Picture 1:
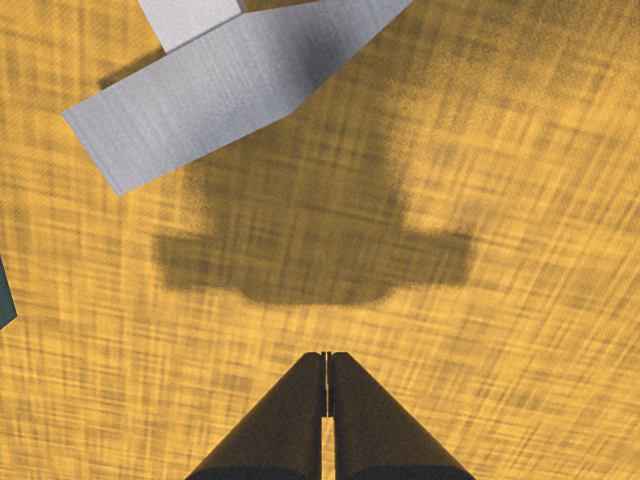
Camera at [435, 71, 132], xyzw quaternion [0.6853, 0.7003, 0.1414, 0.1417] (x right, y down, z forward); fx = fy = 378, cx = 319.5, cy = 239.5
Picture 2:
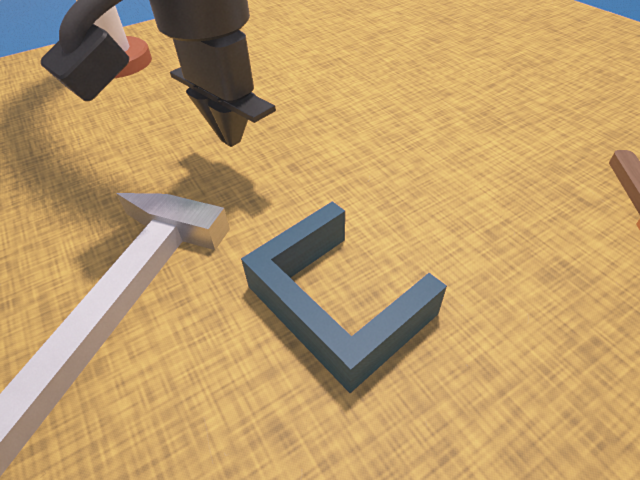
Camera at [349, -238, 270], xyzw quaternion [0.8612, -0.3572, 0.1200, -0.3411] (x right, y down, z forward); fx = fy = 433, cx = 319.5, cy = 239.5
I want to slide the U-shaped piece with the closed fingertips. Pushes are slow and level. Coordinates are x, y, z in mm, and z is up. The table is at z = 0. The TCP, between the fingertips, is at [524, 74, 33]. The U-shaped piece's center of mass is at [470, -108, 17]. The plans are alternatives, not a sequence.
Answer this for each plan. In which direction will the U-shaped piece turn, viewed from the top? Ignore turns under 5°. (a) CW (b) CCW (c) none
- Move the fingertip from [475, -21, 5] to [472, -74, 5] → c
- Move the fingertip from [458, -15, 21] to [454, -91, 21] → b
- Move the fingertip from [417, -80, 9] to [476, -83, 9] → a
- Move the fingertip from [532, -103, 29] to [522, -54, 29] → b
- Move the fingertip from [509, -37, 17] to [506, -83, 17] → a
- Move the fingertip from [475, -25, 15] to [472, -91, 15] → c
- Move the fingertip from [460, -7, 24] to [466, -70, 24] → c
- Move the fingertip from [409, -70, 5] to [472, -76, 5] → a
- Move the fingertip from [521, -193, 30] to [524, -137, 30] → b
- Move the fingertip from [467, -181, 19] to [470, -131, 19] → c
